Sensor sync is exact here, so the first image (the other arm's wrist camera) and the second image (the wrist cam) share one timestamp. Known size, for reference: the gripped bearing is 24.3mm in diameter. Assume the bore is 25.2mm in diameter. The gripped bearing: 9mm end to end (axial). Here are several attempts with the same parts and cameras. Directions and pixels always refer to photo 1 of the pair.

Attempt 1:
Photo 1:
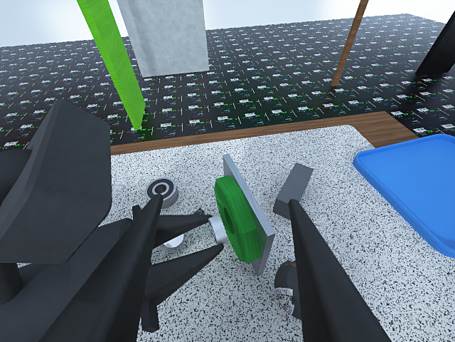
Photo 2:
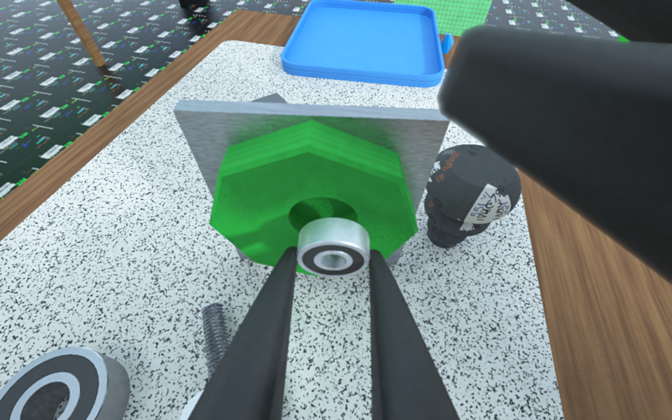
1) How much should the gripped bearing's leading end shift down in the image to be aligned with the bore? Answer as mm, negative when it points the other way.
-4.1

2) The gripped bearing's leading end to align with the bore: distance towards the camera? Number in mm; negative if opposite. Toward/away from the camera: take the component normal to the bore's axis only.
-1.1

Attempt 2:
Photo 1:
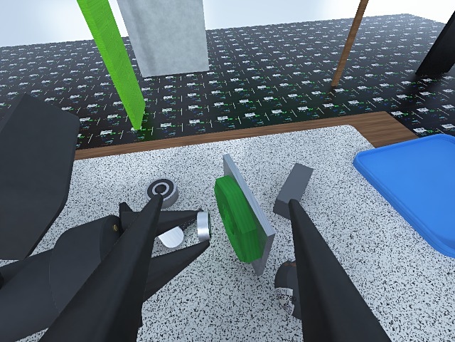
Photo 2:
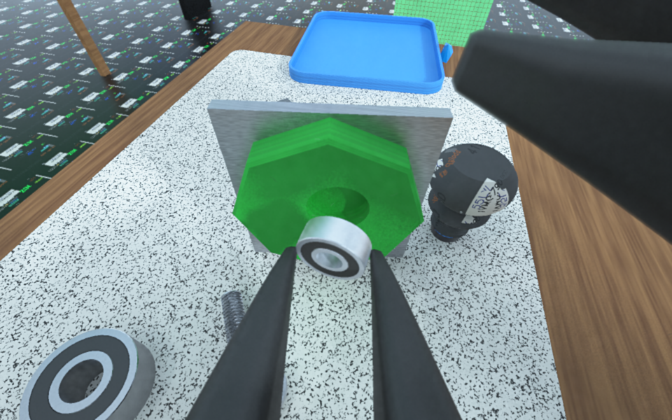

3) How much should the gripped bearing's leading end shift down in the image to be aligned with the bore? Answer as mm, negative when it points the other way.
+1.6

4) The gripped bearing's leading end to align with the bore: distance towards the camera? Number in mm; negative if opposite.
-4.0

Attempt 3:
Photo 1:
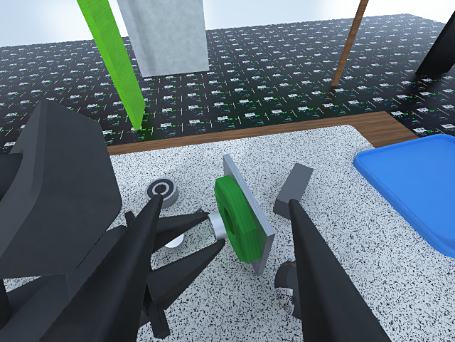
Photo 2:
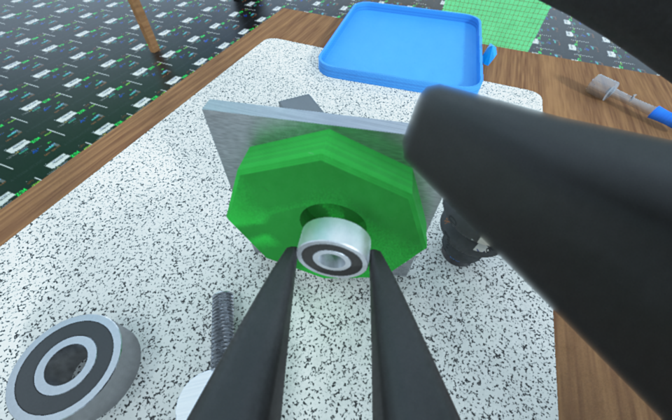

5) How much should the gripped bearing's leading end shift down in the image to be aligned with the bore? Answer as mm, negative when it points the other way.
-1.0

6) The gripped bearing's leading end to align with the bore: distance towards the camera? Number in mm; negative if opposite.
-3.3

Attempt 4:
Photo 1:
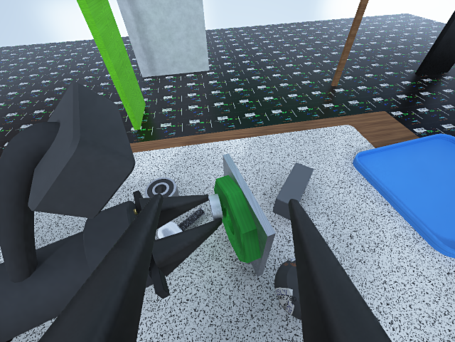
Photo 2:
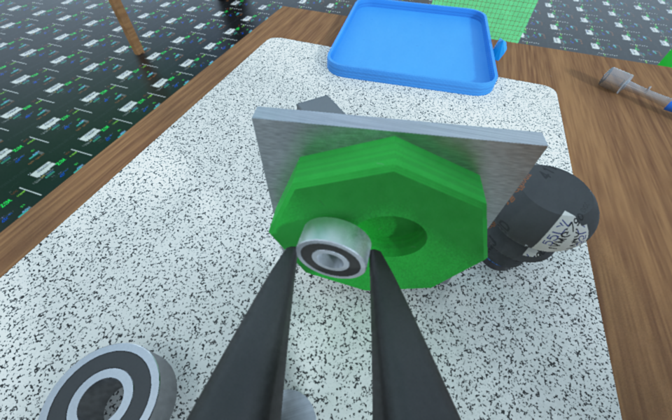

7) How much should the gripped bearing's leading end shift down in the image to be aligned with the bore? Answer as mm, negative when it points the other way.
+14.7

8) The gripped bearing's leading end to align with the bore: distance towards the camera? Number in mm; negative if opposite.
+10.2

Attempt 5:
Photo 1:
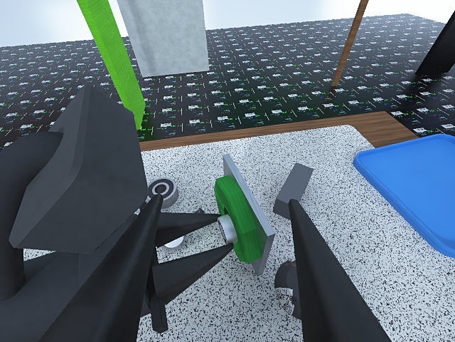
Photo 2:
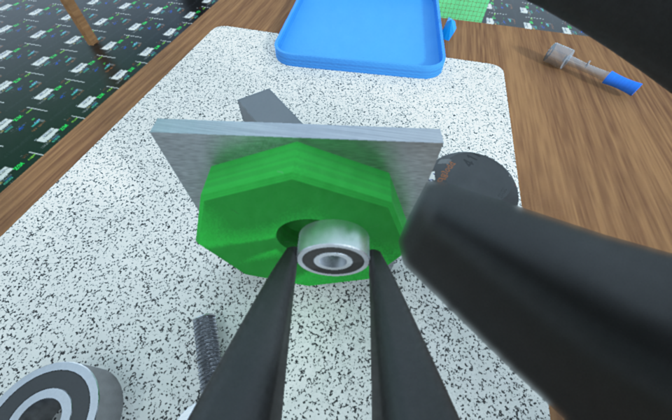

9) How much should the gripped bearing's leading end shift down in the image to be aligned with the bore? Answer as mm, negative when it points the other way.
-6.4

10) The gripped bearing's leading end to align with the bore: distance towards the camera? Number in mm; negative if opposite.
-4.4

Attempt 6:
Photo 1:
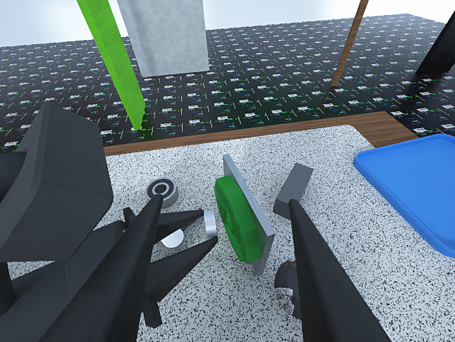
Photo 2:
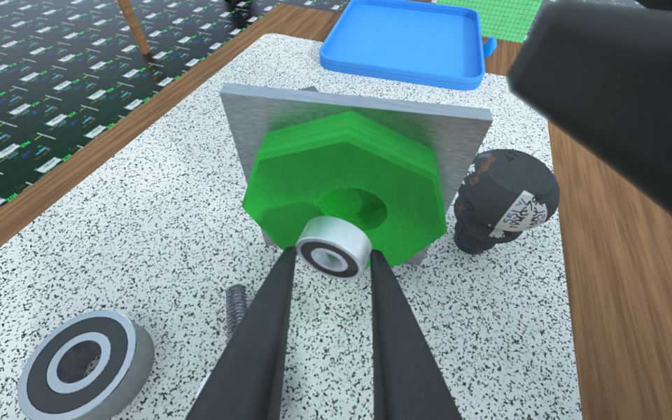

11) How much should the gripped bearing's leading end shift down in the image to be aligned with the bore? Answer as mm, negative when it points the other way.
+2.1

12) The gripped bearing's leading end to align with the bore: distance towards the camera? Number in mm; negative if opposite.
+3.8
